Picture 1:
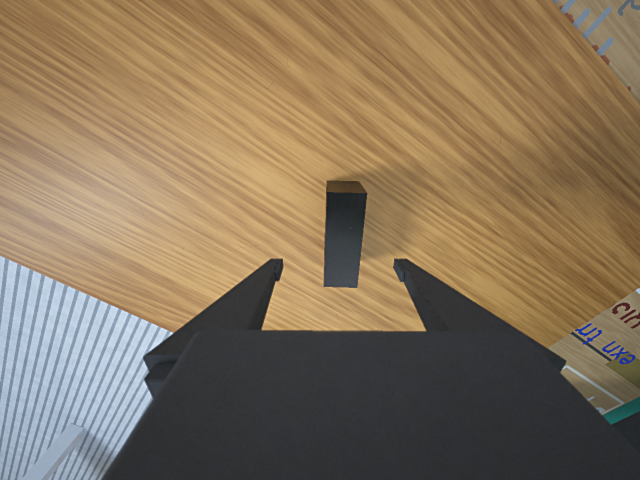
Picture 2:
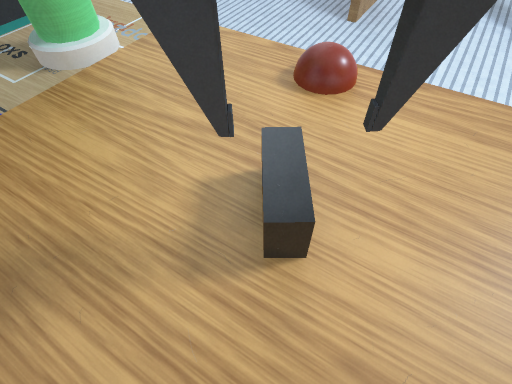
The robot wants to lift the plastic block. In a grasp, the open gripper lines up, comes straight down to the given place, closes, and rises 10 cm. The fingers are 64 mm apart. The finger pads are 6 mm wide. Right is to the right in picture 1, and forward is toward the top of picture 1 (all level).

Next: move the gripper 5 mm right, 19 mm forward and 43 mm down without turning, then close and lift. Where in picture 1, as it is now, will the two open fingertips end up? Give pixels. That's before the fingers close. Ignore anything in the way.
(297, 209) and (387, 208)

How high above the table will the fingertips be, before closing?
25 mm

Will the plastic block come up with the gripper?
Yes

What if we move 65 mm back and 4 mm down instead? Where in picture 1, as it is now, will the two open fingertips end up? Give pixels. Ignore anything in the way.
(290, 339) and (380, 340)

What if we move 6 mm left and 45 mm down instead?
(285, 232) and (369, 232)

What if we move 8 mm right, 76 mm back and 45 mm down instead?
(306, 311) and (378, 311)

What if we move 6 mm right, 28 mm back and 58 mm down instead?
(303, 256) and (378, 256)
